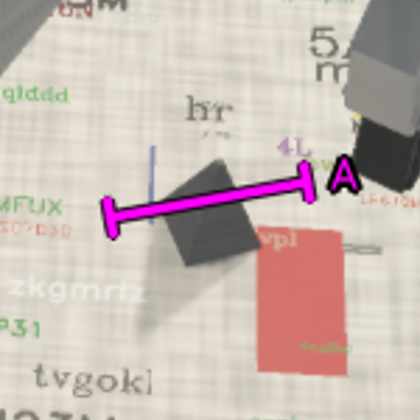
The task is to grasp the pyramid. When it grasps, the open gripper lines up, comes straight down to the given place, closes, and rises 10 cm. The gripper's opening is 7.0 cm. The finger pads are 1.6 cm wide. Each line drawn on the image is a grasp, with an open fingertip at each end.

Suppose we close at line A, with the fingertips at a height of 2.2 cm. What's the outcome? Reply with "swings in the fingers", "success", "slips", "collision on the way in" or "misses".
success
